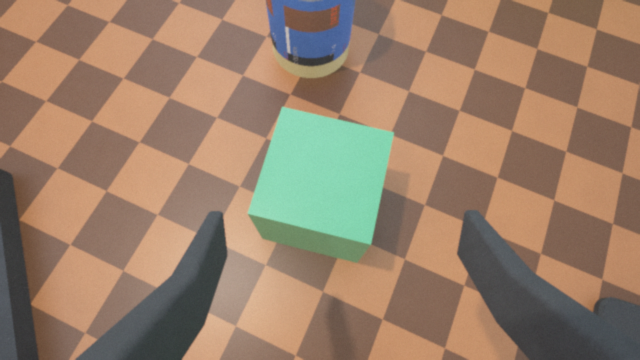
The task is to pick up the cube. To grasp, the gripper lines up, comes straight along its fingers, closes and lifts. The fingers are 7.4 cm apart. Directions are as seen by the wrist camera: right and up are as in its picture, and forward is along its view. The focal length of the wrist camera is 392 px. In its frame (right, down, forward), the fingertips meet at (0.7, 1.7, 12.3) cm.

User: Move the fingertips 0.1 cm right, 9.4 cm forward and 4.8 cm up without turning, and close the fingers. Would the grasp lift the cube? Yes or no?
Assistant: Yes

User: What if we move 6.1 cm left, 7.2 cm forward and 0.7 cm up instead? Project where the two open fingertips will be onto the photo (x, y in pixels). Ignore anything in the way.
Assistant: (137, 200) and (286, 200)

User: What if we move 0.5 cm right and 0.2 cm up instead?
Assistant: (242, 229) and (477, 228)

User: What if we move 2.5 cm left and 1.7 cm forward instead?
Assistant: (167, 228) and (374, 227)

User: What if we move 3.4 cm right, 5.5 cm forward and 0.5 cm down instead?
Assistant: (329, 229) and (491, 229)
